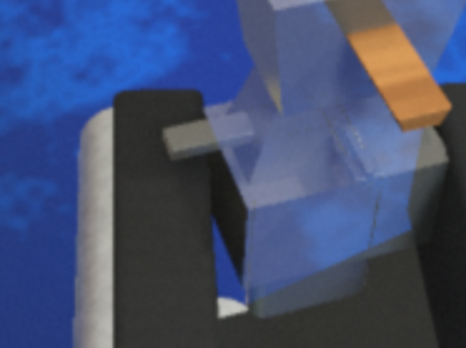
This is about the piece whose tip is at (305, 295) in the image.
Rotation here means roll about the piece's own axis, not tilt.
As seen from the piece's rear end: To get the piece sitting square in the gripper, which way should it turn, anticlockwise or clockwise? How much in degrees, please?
15° clockwise
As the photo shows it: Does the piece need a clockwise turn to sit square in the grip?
Yes
